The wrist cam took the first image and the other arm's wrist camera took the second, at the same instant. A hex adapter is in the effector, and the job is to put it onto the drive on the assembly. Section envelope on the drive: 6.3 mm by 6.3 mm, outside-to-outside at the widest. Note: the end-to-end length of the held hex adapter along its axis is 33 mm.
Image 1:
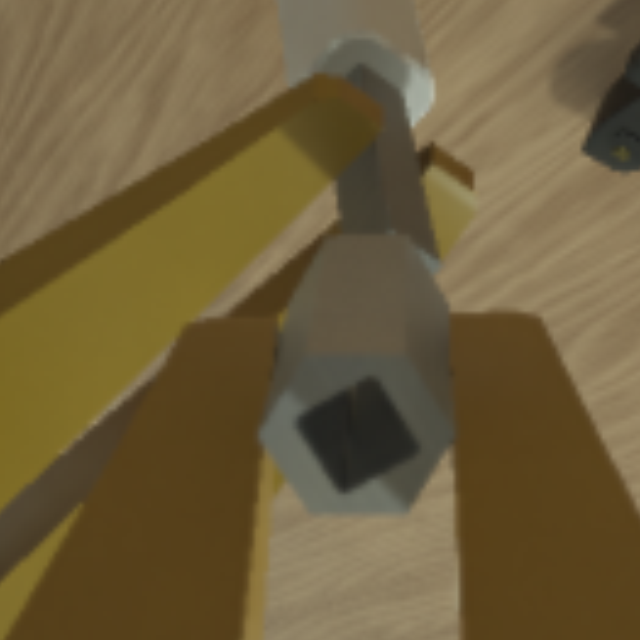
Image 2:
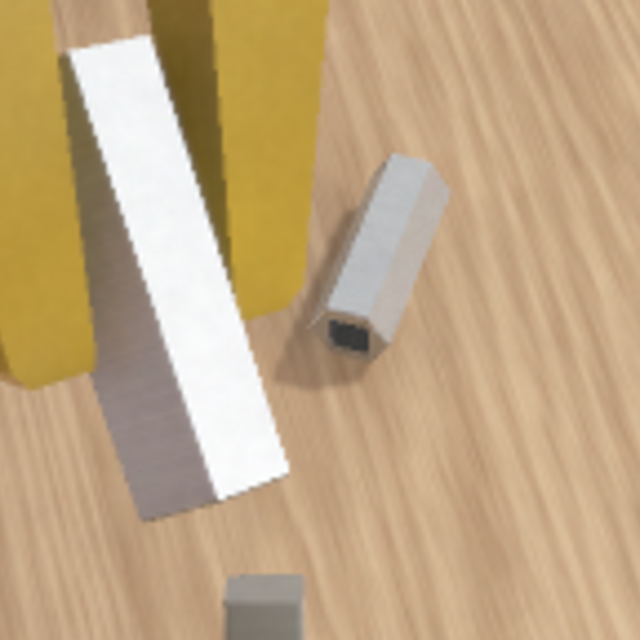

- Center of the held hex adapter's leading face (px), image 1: (368,302)

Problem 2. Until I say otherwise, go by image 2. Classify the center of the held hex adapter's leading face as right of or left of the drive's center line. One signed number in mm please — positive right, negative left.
-3.8
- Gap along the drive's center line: 7.9 mm

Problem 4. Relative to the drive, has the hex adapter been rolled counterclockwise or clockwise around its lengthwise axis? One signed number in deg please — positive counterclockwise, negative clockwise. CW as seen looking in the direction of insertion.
-20
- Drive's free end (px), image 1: (394,271)

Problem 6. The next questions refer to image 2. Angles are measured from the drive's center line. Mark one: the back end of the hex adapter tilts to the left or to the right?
left
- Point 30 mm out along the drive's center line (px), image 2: (253,203)
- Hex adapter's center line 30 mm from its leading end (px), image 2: (82,109)
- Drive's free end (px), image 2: (264,588)
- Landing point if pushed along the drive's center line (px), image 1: (360,251)
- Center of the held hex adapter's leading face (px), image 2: (212,496)
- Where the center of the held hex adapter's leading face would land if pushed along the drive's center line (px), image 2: (216,590)
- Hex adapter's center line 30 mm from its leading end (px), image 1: (358,421)

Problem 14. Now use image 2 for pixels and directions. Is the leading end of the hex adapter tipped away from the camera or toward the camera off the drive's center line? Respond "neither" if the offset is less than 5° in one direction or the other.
Toward
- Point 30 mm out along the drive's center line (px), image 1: (434,486)
